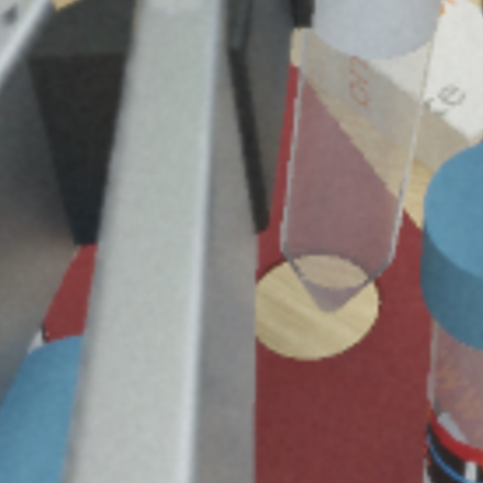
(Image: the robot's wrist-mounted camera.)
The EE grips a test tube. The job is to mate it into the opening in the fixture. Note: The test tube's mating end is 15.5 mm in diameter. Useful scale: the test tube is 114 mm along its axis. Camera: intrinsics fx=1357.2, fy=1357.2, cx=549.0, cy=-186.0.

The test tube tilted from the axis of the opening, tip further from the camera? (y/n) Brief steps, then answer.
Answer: Tip at (329, 301)
50 mm back along its center line: (367, 51)
If it were straight, that would be at (327, 35)
The difference has a component of 15.8 px nearer to the camera
At about 5.62 px/mm, that's 15.8 / 5.62 = 2.8 mm
Its tail end leans asin(2.8 / 50) = 3° that way, so its tip points further from the camera
So: Yes
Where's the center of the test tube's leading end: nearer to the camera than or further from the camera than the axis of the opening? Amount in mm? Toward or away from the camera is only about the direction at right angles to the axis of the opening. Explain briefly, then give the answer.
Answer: Tip at (329, 301), opening at (313, 299)
Gap along the axis ≈ 6.7 mm
Pushed straight in, it lands at (329, 331)
Its miss has a component of 33.6 px nearer to the camera
Scale that way ≈ 5.81 px/mm
Offset = 33.6 / 5.81 = 5.8 mm
So: 5.8 mm nearer
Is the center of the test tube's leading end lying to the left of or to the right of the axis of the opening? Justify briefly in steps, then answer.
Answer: Tip at (329, 301), opening at (313, 299)
Gap along the axis ≈ 6.7 mm
Pushed straight in, it lands at (329, 331)
Its miss has a component of 16.1 px to the right
Scale that way ≈ 6.98 px/mm
Offset = 16.1 / 6.98 = 2.3 mm
So: Right
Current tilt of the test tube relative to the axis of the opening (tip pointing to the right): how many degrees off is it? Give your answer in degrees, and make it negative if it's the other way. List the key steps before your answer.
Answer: Tip at (329, 301)
50 mm back along its center line: (367, 51)
If it were straight, that would be at (327, 35)
The difference has a component of 39.3 px to the right
At about 8.34 px/mm, that's 39.3 / 8.34 = 4.7 mm
Its tail end leans asin(4.7 / 50) = 5° that way, so its tip points to the left
So: -5
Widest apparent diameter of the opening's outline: 134 px
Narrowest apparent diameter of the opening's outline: 108 px
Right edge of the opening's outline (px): (379, 294)
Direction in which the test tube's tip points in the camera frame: [-0.18, 0.81, 0.56]
